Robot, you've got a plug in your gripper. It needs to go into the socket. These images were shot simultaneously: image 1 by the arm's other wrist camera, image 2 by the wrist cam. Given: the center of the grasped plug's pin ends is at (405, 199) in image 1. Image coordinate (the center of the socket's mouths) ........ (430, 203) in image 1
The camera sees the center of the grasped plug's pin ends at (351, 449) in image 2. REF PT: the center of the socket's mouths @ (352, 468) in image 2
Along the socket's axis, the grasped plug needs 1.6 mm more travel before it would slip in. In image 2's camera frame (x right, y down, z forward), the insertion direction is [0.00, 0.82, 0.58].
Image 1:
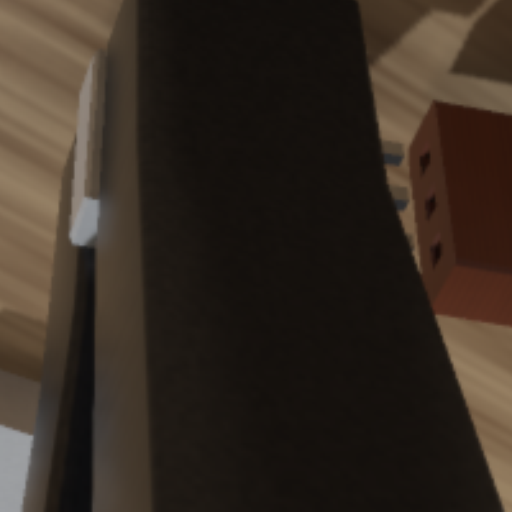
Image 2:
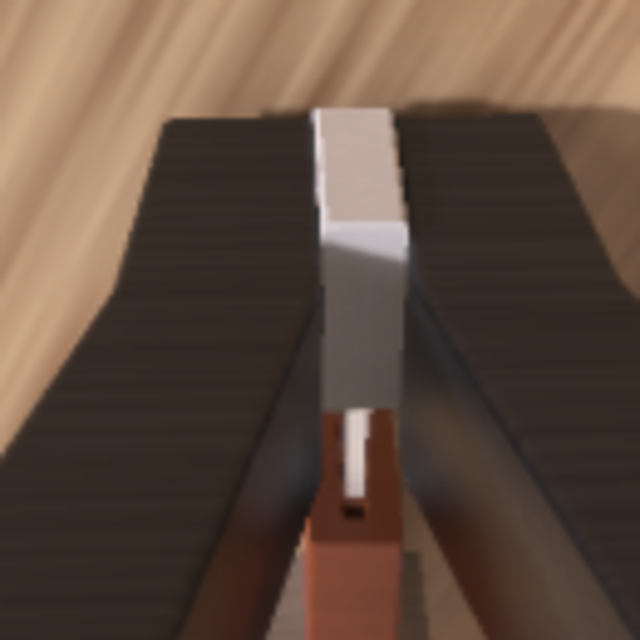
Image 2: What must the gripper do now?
It's lined up and straight, so push it straight in.
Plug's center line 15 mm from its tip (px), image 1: (180, 159)
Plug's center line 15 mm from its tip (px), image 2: (356, 255)
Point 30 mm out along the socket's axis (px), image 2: (363, 52)
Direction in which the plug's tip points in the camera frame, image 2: [0.00, 0.82, 0.58]
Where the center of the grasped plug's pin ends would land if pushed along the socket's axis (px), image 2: (350, 468)
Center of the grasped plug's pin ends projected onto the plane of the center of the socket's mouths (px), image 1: (429, 203)
